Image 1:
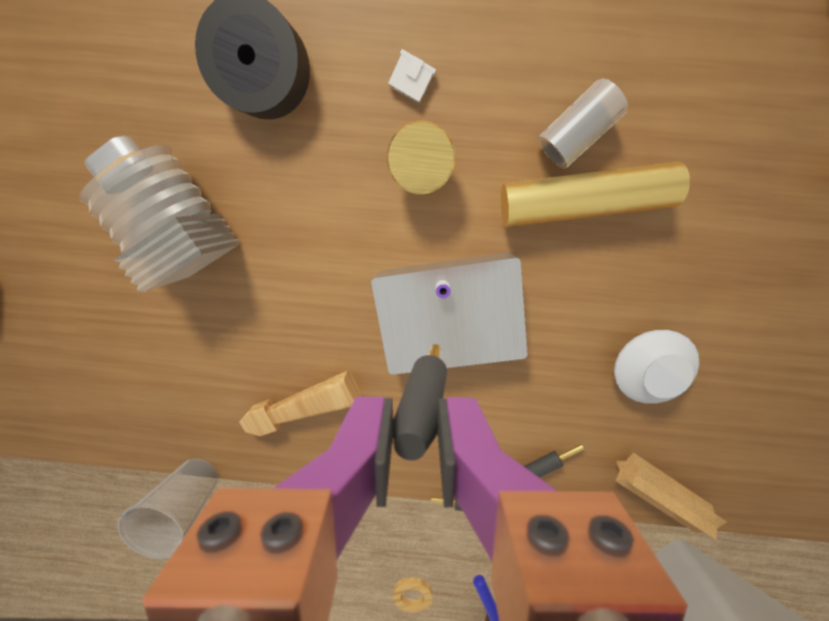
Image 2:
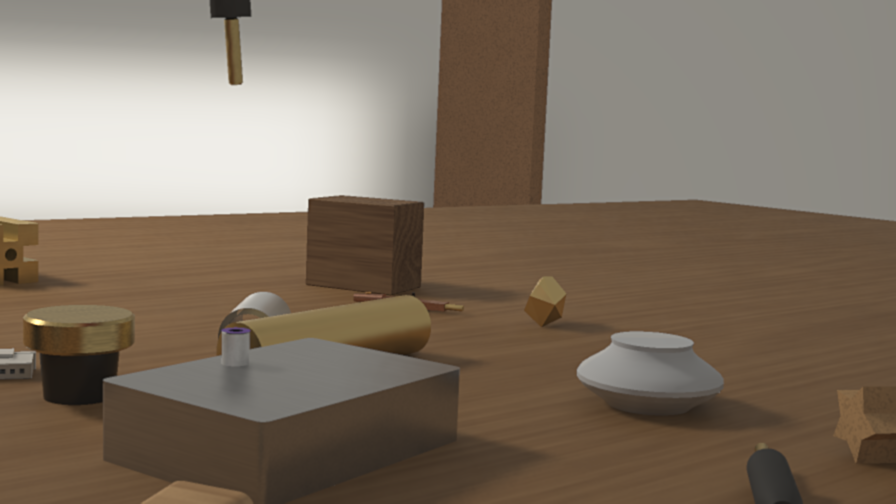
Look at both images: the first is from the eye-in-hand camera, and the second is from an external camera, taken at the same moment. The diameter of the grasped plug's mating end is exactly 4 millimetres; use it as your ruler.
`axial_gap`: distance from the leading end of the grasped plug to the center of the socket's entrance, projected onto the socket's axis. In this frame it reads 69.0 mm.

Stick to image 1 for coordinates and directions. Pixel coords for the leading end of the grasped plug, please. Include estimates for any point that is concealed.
(436, 348)
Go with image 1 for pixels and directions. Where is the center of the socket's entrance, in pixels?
(443, 291)
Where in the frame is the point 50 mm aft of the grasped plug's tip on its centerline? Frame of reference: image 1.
(413, 432)
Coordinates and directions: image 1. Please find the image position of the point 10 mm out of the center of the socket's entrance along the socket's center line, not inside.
(443, 296)
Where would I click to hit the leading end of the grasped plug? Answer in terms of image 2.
(236, 85)
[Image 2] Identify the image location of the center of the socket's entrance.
(236, 330)
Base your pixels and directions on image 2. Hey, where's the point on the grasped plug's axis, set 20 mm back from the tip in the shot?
(230, 9)
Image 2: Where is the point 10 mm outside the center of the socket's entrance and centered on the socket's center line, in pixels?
(236, 295)
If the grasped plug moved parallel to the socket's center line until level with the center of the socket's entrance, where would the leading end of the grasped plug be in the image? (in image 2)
(231, 334)
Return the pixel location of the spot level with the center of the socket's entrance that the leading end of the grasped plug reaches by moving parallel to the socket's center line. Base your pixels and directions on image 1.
(435, 297)
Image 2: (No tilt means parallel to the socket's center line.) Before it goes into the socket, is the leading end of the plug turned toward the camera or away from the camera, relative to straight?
away
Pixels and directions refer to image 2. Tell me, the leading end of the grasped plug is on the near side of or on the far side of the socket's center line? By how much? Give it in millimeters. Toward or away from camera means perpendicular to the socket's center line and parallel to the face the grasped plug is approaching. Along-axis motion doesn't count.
Near side, 5.4 mm
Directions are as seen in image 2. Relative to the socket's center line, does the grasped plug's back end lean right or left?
Left
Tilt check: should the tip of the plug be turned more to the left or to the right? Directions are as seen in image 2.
left
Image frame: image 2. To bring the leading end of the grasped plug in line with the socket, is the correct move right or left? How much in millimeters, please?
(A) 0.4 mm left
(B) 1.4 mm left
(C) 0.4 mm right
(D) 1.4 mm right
D
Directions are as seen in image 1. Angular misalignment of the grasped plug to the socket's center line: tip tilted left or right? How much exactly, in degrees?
Right, 6°
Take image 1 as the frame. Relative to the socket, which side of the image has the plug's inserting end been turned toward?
Right
